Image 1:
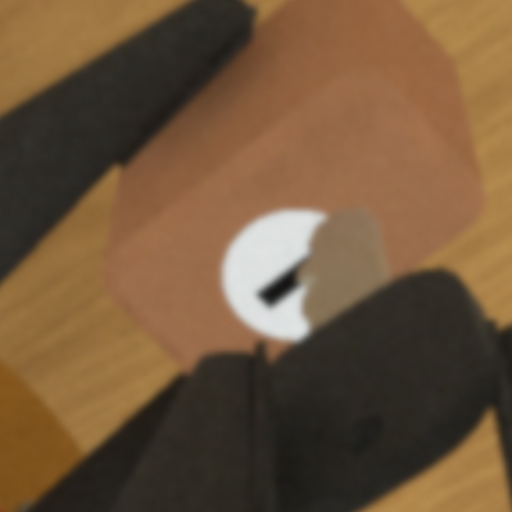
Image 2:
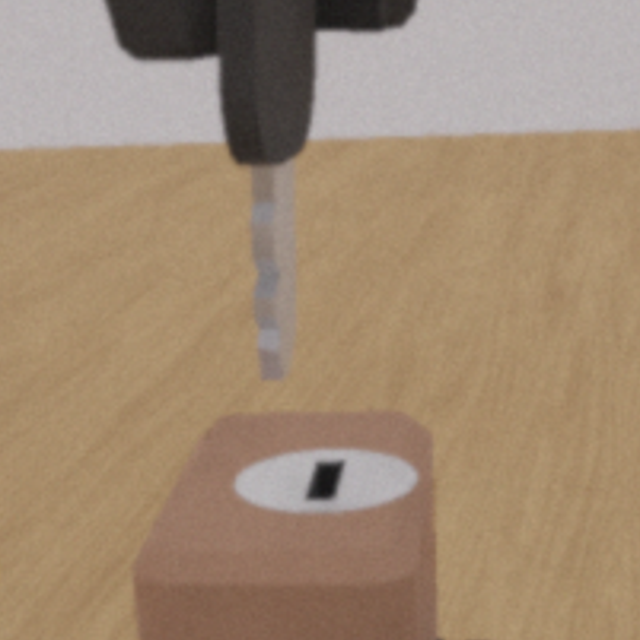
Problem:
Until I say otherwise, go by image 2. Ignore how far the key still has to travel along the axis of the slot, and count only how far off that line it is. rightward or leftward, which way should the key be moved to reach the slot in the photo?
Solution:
rightward

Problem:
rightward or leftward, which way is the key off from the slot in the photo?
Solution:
leftward

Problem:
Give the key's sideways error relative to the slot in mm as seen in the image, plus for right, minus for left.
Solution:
-3.7 mm

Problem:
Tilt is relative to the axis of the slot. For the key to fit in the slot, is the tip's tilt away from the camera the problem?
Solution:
No

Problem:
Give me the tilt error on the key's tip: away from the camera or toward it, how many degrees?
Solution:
Toward the camera, 2°

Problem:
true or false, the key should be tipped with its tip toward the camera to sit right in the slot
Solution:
false

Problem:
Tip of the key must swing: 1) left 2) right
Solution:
2

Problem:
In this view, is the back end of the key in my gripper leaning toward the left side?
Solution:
No

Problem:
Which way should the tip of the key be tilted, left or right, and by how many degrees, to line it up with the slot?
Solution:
Right, 3 degrees

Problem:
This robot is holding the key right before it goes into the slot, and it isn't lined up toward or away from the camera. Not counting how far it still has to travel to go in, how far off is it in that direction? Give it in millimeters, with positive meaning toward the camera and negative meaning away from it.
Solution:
-8.9 mm

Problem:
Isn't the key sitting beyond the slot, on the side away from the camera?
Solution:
Yes

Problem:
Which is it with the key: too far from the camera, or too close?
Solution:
Too far from the camera, 8.9 mm.
